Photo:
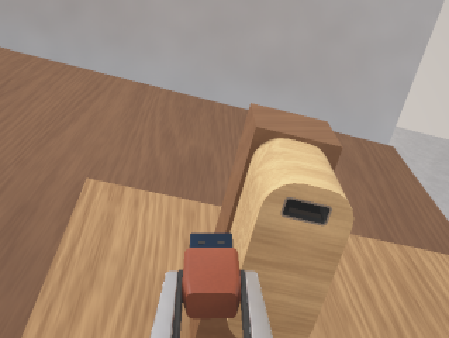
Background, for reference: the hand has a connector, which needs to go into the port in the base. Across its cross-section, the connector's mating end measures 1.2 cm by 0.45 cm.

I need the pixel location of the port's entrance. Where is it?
(306, 211)
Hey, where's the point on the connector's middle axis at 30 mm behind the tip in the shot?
(211, 298)
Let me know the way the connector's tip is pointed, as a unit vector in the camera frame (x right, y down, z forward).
[0.00, -0.42, 0.91]
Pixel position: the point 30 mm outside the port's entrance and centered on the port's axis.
(324, 265)
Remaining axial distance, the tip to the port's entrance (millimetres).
1.4 mm
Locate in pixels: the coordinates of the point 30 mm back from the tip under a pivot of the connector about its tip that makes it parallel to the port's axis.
(211, 298)
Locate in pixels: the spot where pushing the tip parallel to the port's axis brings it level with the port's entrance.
(211, 237)
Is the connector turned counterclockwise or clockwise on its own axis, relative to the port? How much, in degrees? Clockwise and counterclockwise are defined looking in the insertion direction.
counterclockwise, 14°
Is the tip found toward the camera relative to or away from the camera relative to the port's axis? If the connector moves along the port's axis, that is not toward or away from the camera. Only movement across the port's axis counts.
away
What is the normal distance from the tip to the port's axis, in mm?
28.3 mm
